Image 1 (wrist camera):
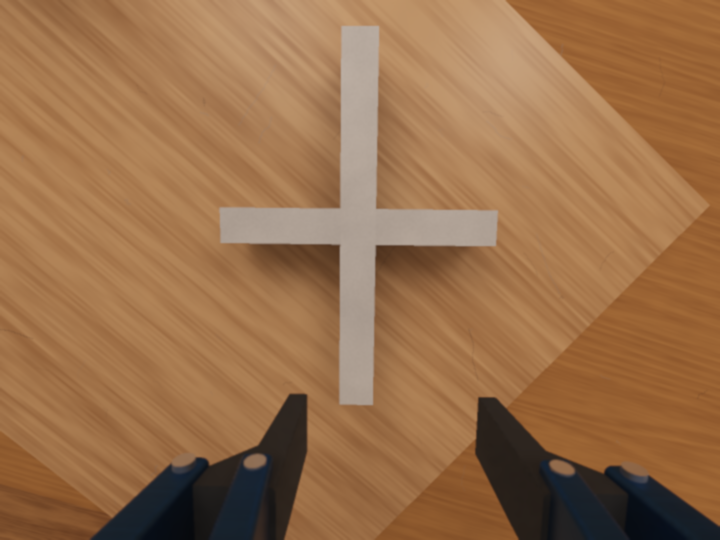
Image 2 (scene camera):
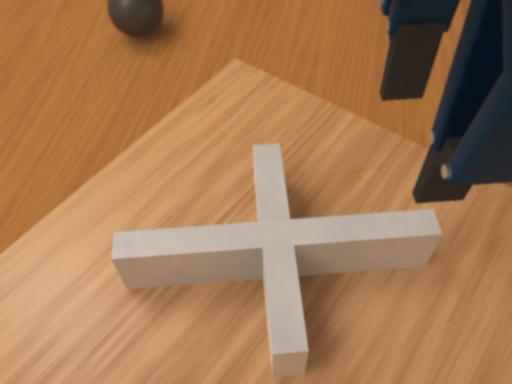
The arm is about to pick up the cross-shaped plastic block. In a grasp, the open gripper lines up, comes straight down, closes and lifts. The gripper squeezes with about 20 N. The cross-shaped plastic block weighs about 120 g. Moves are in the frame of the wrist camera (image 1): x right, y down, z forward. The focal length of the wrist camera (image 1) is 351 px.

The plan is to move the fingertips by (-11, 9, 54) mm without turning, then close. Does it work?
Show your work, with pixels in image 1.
Open fingertips: (300, 391) and (414, 393)
Their height above the table: 27 mm
Way in: clear.
The fingers overlap it by 6 mm from their tips.
Width at the pads: 14 mm
Once gripped, the pads press on it head-on.
Weight: about 120 g
Center of mass: (358, 227), 77 mm horizontally from the middle of where it's gripped
The pads can hold that.
Answer: Yes

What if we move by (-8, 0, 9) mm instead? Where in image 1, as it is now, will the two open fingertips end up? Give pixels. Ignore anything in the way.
(288, 411) and (445, 414)

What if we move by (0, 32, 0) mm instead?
(307, 523) and (476, 527)

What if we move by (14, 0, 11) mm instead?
(352, 408) and (505, 411)

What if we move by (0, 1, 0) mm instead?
(307, 424) and (476, 427)

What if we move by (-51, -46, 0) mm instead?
(147, 279) and (315, 282)

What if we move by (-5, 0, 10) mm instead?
(298, 410) and (452, 413)

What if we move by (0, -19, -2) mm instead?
(306, 364) and (478, 367)
